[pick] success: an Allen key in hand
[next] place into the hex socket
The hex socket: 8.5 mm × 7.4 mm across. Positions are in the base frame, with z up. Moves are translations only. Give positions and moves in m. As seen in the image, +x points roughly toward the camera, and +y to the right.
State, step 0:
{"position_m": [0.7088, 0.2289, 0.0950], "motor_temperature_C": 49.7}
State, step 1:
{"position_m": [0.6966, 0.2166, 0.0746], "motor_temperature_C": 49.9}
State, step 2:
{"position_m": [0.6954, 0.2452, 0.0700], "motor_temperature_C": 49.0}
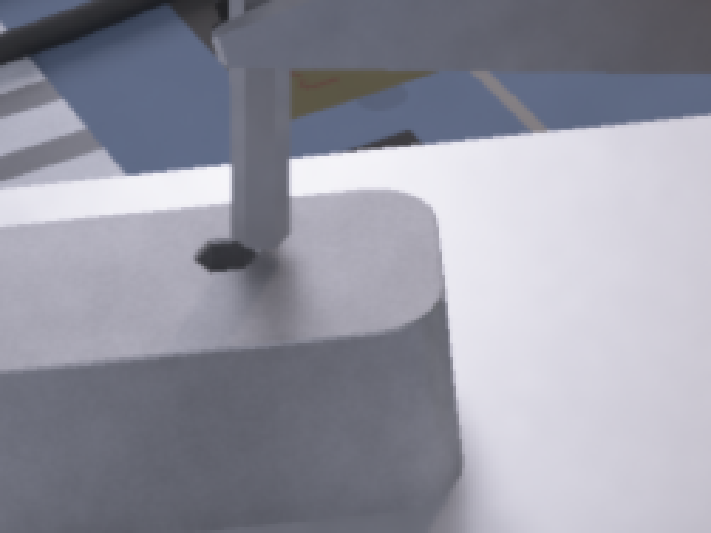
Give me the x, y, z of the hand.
[0.6954, 0.2452, 0.0700]
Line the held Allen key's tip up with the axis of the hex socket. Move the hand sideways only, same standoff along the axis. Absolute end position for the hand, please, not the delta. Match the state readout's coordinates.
[0.6954, 0.2402, 0.0700]
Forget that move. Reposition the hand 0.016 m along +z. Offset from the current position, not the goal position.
[0.0000, 0.0000, 0.0160]
